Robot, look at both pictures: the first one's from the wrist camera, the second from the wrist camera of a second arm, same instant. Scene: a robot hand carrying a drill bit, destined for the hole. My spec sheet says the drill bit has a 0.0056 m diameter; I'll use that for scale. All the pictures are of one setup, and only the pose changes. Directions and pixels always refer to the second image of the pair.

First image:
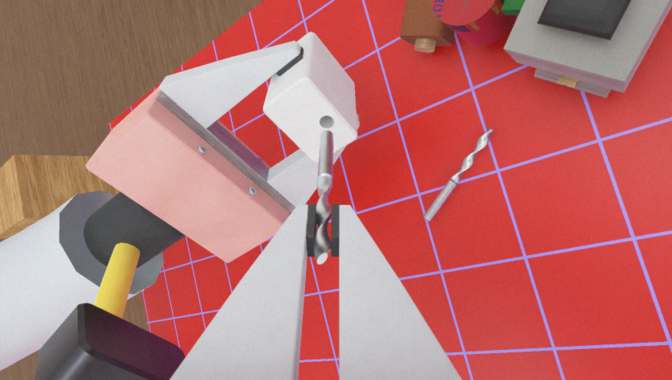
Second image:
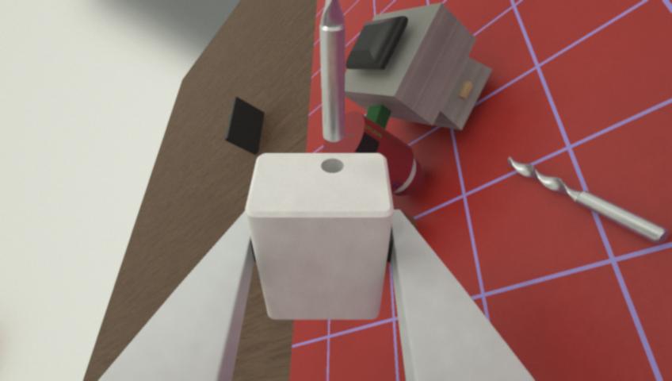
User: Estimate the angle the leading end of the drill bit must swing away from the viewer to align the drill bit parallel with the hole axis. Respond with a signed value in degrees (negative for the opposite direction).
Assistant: +0.4

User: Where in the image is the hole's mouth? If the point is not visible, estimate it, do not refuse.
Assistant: (332, 165)

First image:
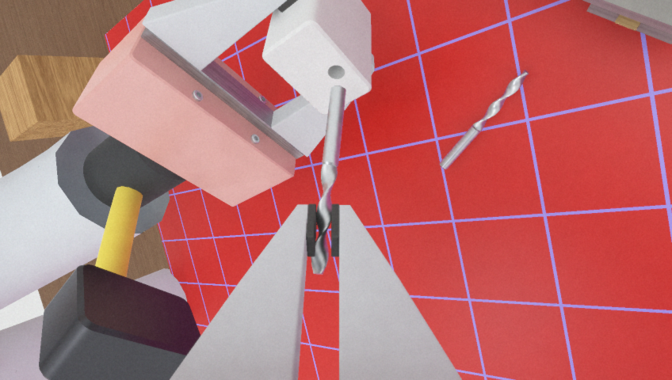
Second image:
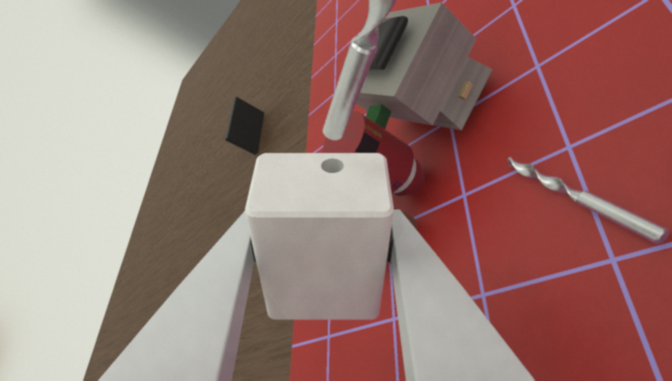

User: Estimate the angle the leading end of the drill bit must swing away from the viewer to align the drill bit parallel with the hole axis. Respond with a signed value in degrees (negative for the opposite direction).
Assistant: -15.3

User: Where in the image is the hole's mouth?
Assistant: (332, 165)

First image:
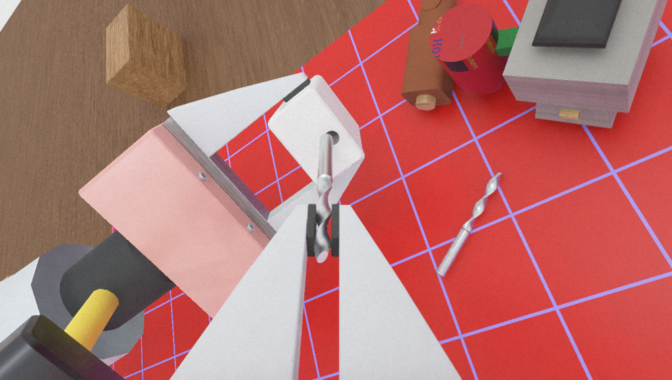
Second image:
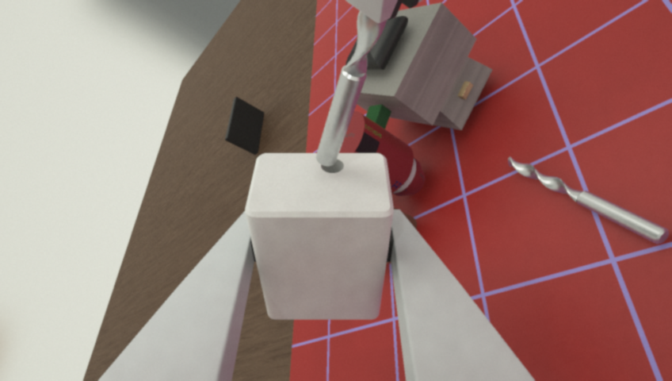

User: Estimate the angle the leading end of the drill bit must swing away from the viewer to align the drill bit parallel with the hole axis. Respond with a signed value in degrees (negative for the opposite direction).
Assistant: -9.7

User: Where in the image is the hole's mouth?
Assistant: (332, 165)

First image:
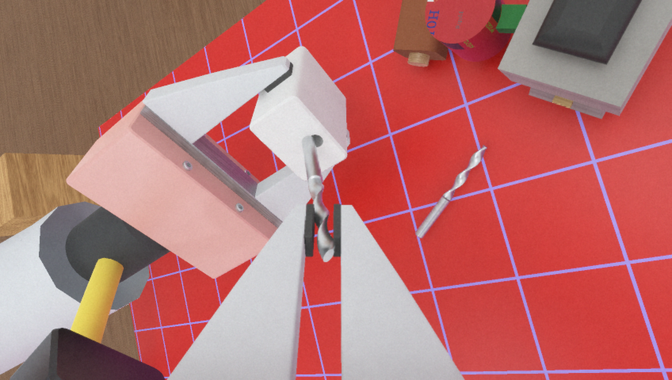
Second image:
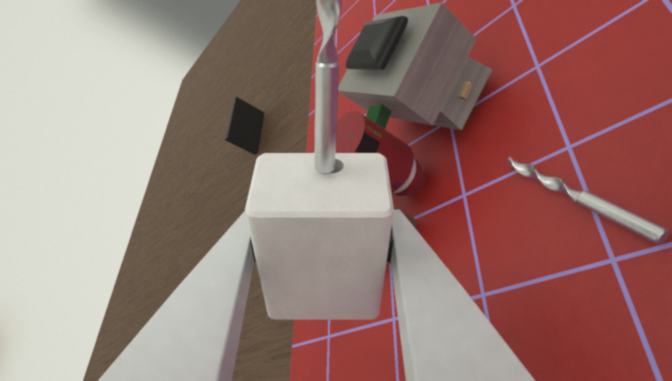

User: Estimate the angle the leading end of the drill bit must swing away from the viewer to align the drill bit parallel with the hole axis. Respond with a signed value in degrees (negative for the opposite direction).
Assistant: +9.0

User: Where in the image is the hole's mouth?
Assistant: (332, 165)

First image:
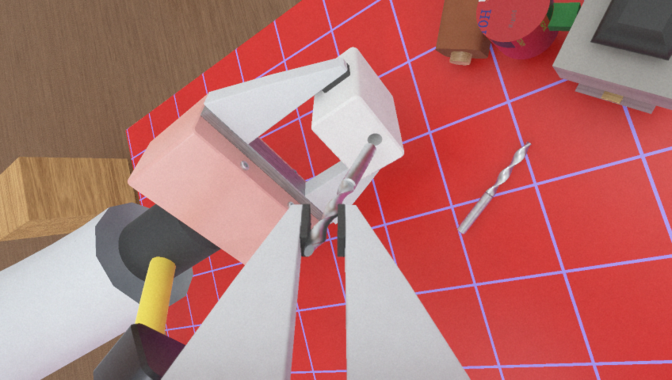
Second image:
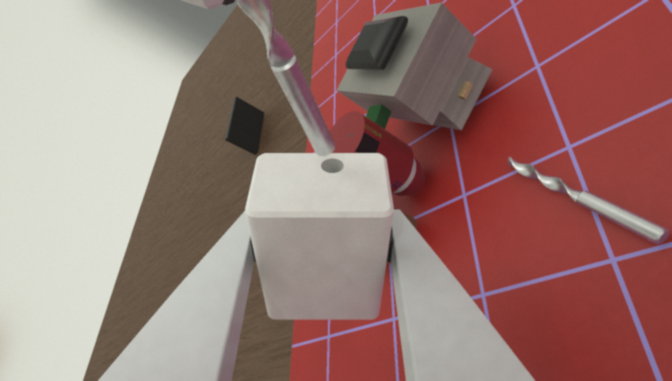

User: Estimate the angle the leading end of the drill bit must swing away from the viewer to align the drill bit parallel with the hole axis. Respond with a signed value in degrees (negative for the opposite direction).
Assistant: -11.6

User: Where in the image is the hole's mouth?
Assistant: (332, 165)
